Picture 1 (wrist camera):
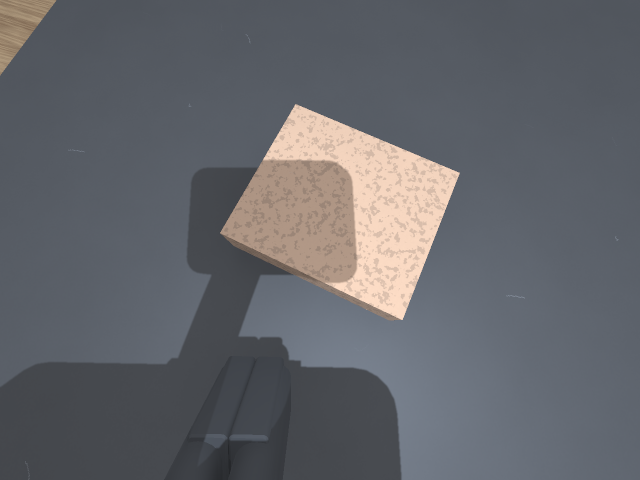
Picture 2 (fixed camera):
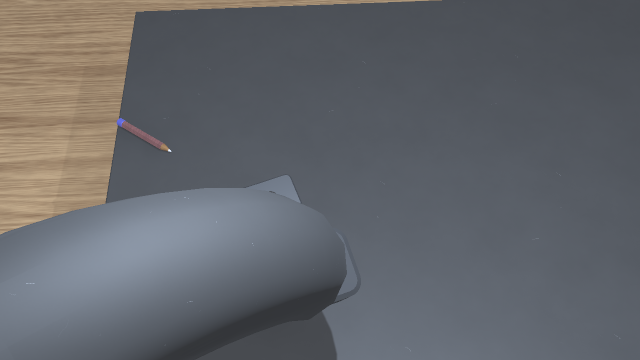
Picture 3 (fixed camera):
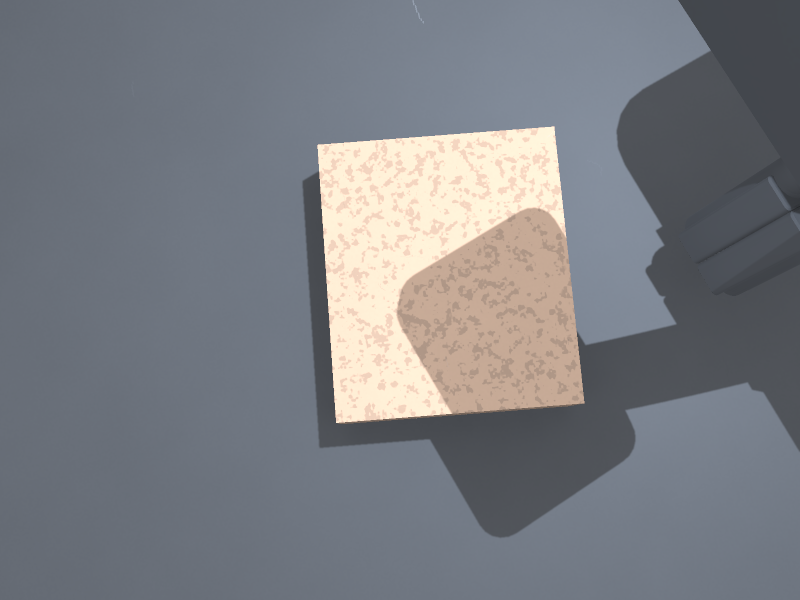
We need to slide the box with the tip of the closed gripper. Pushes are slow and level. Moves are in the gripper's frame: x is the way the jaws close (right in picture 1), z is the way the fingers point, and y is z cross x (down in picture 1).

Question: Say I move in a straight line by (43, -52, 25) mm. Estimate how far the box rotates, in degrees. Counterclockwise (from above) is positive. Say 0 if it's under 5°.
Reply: 31

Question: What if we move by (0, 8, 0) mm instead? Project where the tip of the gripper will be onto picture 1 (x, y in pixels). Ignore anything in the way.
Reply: (256, 409)

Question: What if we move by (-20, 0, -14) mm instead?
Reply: (182, 420)
